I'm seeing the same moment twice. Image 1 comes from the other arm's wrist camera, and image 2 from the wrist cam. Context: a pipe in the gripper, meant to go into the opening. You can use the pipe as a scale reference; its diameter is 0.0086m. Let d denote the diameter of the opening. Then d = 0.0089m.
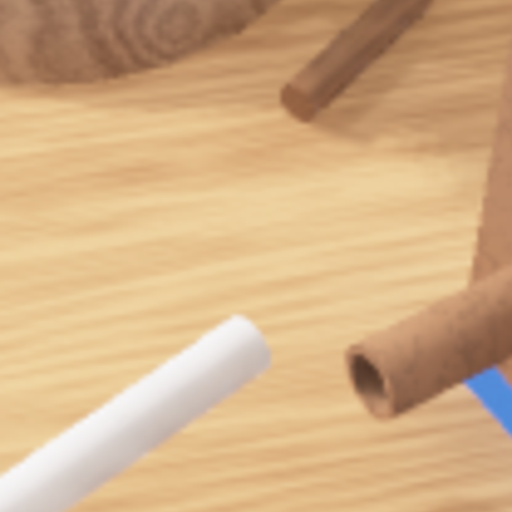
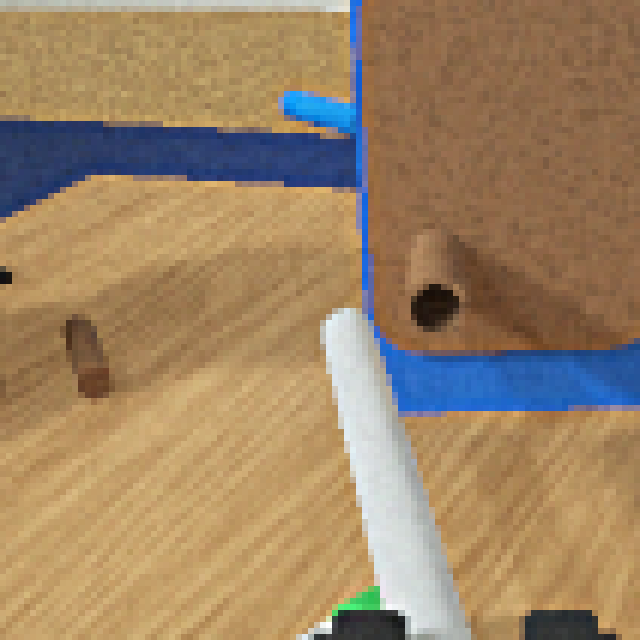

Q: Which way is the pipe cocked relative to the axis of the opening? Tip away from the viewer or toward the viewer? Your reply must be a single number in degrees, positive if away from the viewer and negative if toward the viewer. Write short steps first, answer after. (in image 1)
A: If it were straight, the pipe would be seen about 68° from end-on
It's seen about 62° from end-on
Its rear end leans 68 - 62 = 6° toward the viewer, so its tip points away from the viewer
Answer: 6
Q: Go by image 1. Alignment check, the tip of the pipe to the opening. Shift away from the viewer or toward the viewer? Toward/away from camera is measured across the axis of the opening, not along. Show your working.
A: Image 1: tip at [250, 344], opening at [369, 383]
Image 2: tip at [347, 333], opening at [435, 308]
Let g be the gap along the axis, d the offset away from image 1's camera, and s the offset downward in image 1
s ≈ -12.1 mm
In image 1 it looks 12.3 mm out along the axis: 0.91 g + 0.41 d + 0.01 s = 12.3
In image 2 it looks 4.8 mm out along the axis: 0.34 g + 0.83 d + 0.45 s = 4.8
Solving: g = 9.9 mm, d = 8.3 mm
Answer: Toward
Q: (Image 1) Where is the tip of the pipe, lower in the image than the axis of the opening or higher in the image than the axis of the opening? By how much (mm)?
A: Higher, 12.1 mm
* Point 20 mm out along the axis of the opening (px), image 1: [248, 445]
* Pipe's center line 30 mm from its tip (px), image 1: [86, 457]
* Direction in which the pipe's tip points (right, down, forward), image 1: [0.73, -0.56, 0.40]
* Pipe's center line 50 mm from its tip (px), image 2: [381, 457]
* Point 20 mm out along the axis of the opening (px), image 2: [433, 351]
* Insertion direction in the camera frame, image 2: [0.00, -0.40, 0.92]
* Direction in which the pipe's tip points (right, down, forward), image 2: [-0.16, -0.38, 0.91]
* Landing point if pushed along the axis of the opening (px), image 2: [351, 312]
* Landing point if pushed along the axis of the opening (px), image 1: [309, 315]
